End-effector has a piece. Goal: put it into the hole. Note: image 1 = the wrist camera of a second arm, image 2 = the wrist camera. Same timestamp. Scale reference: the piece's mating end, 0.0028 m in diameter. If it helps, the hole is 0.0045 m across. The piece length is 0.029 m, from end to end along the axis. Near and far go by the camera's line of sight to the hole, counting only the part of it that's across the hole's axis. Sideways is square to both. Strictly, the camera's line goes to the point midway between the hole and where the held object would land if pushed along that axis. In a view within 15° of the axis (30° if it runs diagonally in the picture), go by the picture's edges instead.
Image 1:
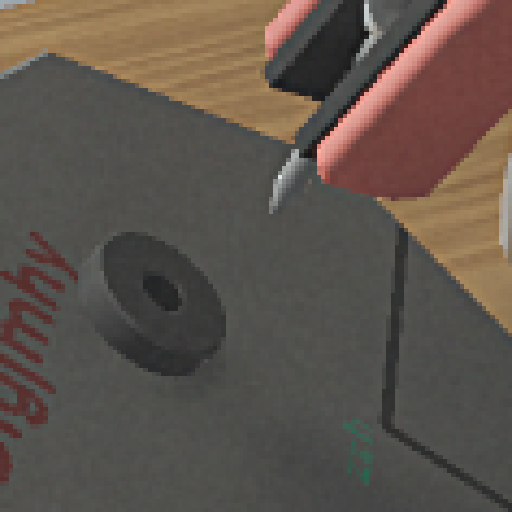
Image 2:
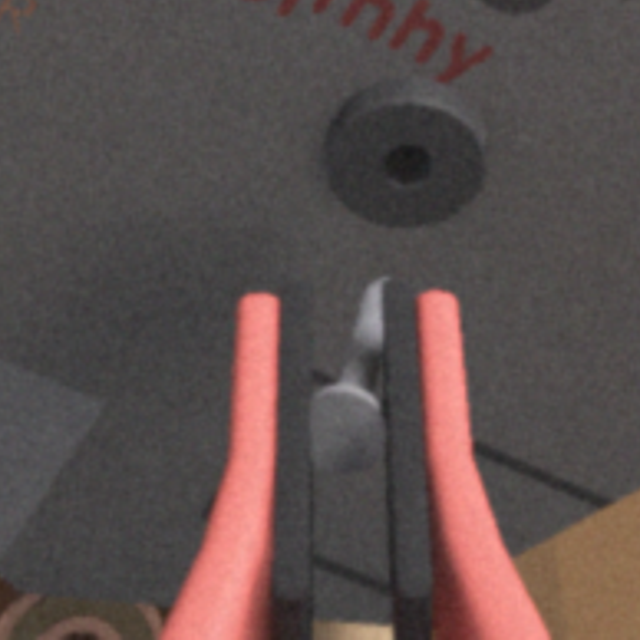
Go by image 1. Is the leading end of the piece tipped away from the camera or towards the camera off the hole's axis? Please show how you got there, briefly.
If it were straight, the piece would be seen about 60° from end-on
It's seen about 42° from end-on
Its rear end leans 60 - 42 = 18° towards the camera, so its leading end points away from the camera
So: Away
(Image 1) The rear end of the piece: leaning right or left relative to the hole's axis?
Left
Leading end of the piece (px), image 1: [271, 214]
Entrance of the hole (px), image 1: [164, 290]
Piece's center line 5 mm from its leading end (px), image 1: [292, 182]
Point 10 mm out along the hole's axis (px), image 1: [225, 222]
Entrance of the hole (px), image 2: [407, 166]
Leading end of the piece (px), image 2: [385, 279]
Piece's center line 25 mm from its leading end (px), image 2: [349, 409]
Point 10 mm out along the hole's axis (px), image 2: [411, 235]
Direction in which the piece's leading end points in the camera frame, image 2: [0.15, -0.16, 0.98]
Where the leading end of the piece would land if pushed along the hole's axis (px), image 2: [380, 177]
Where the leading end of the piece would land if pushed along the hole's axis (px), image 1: [182, 312]
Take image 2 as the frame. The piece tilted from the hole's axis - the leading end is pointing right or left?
Right
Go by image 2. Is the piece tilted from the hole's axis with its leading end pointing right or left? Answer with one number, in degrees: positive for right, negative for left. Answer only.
7
